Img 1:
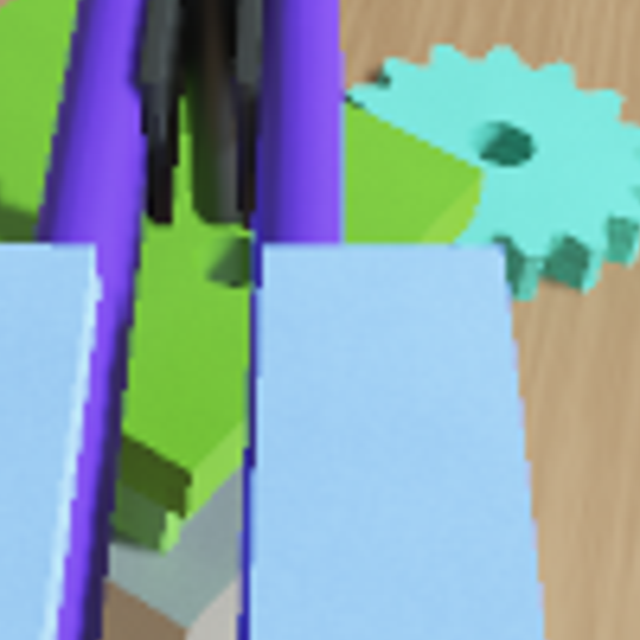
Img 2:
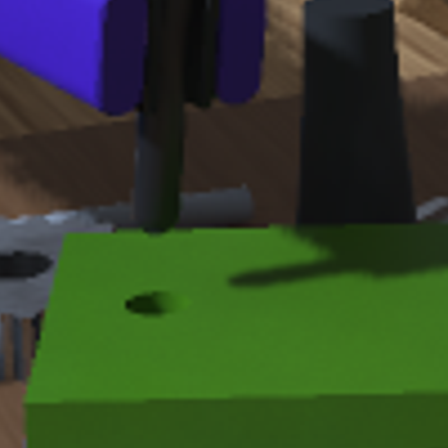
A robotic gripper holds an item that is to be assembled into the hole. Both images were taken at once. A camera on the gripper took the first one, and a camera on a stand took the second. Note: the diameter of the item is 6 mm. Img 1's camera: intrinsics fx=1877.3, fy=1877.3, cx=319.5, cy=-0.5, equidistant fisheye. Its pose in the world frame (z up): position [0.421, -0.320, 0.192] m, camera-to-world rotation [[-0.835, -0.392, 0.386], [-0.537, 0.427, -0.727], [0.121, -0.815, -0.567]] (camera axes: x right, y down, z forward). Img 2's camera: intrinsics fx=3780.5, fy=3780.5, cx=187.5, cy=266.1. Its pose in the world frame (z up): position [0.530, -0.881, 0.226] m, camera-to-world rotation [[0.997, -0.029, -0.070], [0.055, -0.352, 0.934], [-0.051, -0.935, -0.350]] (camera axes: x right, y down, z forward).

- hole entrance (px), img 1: (232, 260)
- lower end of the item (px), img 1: (221, 221)
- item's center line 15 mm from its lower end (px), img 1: (216, 102)
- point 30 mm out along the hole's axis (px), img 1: (261, 29)
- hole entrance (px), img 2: (157, 303)
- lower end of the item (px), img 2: (154, 234)
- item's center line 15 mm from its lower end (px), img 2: (161, 117)
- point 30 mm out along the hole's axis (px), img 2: (143, 72)
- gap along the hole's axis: 7.9 mm
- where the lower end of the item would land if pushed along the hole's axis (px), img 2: (158, 293)
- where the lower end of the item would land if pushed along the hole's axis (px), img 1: (214, 277)
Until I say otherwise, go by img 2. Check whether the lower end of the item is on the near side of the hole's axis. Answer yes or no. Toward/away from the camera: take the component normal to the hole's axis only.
no
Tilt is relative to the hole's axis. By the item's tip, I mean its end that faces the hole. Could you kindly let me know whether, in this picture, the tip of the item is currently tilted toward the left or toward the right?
The tip is tilted toward the left.
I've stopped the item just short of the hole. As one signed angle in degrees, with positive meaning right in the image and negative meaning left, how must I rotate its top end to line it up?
-6°
